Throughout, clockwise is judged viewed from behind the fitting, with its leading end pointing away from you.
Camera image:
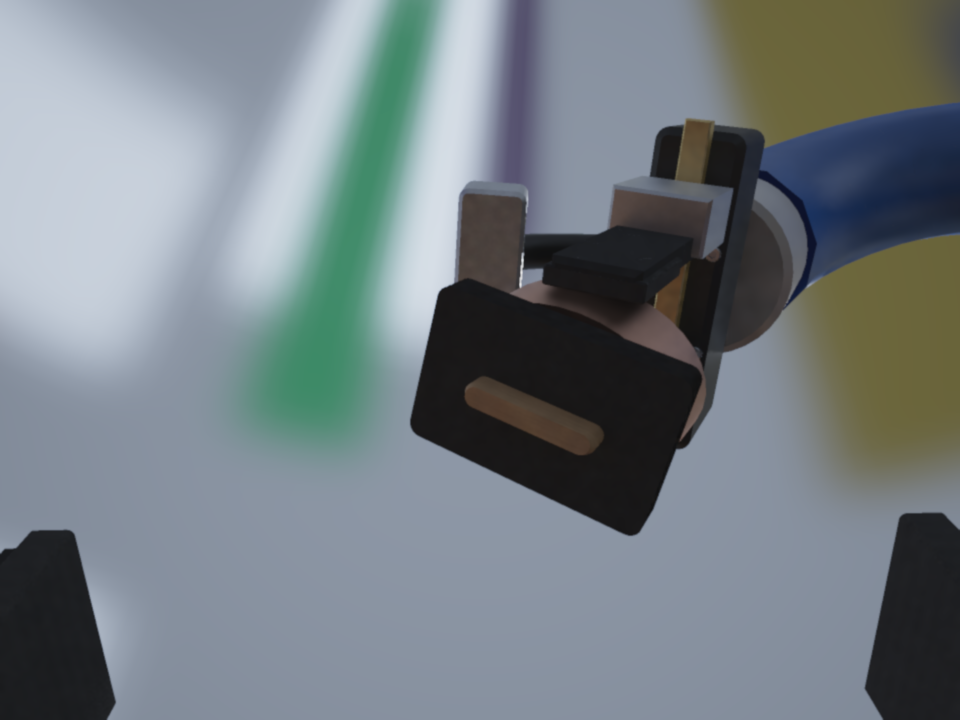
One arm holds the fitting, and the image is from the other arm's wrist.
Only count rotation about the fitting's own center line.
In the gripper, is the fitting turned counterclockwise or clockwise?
counterclockwise
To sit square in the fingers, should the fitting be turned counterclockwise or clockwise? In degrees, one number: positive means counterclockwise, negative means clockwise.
-9
